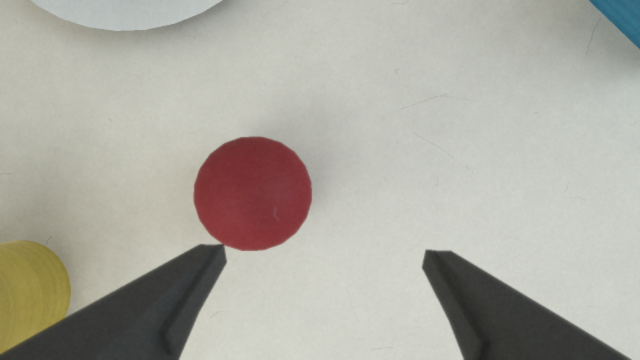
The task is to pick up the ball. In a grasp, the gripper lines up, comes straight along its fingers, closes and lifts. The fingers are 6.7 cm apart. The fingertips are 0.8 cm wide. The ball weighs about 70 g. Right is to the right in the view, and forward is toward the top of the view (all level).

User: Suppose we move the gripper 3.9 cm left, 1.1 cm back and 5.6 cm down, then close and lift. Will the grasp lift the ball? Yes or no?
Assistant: No

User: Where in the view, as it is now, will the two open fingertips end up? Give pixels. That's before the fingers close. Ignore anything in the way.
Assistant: (198, 248) and (314, 251)
